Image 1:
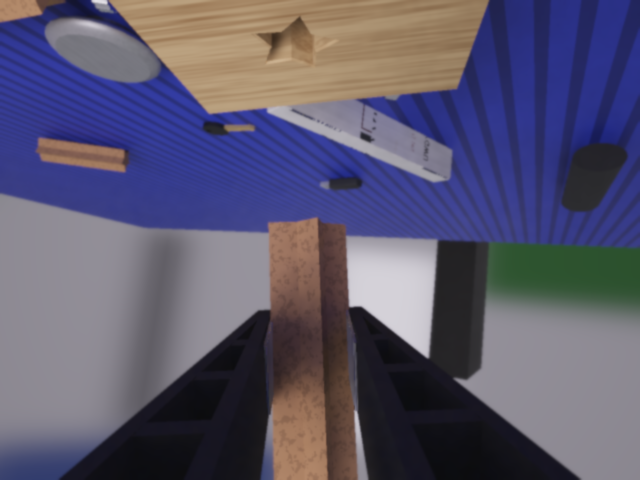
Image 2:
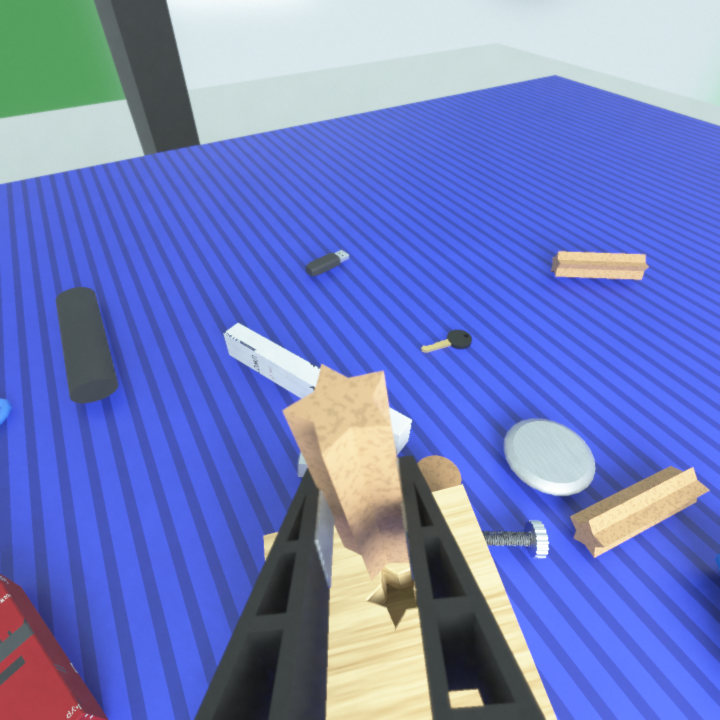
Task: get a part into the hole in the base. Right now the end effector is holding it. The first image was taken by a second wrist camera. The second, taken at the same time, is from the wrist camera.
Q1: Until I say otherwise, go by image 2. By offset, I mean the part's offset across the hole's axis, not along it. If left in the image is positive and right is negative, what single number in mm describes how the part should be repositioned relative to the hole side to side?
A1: -1 mm
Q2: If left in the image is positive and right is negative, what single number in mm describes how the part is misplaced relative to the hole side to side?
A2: +1 mm
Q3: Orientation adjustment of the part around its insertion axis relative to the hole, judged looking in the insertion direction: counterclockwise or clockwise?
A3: counterclockwise
